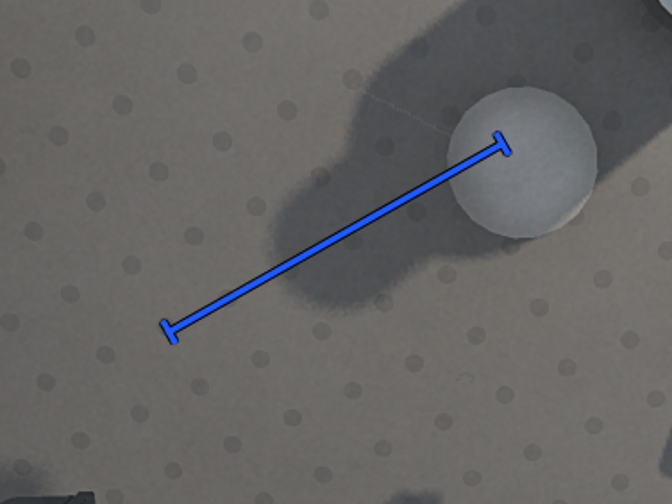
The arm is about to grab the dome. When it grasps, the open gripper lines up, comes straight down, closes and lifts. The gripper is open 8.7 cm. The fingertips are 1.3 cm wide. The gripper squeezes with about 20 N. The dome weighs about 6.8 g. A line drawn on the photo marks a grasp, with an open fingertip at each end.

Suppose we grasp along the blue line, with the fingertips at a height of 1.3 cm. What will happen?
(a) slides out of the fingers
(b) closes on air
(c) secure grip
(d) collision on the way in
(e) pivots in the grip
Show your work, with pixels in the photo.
Open fingertips: (168, 331) and (502, 143)
Way in: a finger hits the dome at (520, 165).
Answer: d
